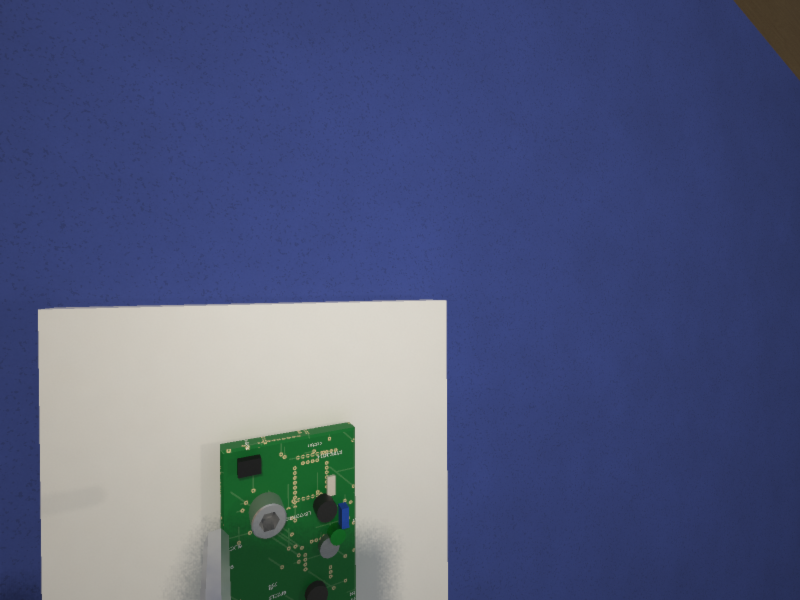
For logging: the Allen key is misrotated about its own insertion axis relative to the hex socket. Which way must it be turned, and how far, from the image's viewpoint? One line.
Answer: clockwise 7.4 degrees
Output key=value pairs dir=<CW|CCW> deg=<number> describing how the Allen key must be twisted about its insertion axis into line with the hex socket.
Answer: dir=CW deg=7.4
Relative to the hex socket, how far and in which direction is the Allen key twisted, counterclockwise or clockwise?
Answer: It's twisted 7.4° counterclockwise.
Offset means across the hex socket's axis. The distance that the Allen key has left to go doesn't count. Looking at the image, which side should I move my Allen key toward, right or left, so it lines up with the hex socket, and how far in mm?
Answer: Right, 13.8 mm
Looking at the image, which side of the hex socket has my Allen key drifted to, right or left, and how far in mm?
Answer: Left, 13.8 mm
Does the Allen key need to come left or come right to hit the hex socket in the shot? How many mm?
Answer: Right, 13.8 mm
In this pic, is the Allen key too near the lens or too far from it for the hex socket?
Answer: Too near
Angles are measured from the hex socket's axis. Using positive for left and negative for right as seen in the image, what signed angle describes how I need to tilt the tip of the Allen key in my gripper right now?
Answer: 2.3°
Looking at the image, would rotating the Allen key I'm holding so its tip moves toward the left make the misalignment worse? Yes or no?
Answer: No
